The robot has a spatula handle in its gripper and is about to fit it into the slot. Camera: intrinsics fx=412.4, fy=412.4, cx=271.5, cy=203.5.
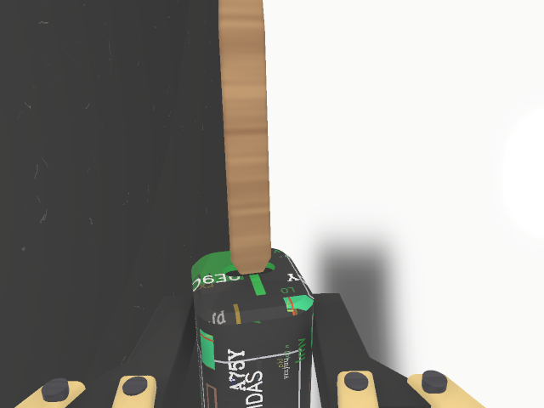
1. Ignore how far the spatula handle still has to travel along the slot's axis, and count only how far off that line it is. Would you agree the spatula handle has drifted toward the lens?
Yes
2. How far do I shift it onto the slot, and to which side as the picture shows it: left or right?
0.7 mm to the left
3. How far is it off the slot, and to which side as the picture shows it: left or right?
0.7 mm to the right
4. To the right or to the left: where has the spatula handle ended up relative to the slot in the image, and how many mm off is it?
To the right, 0.7 mm
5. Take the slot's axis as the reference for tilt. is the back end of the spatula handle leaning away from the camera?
yes
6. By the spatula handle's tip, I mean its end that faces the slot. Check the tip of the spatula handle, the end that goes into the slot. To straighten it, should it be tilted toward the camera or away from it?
Away from it
